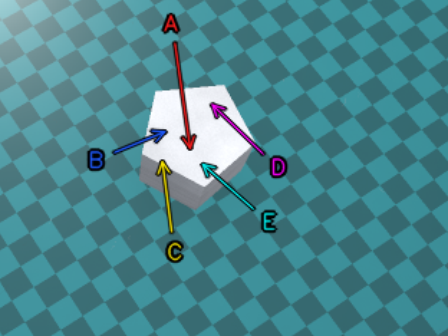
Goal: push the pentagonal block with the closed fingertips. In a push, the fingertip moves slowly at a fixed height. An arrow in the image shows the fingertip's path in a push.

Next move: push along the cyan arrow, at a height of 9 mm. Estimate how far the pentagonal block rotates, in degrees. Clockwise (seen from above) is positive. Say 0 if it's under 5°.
0
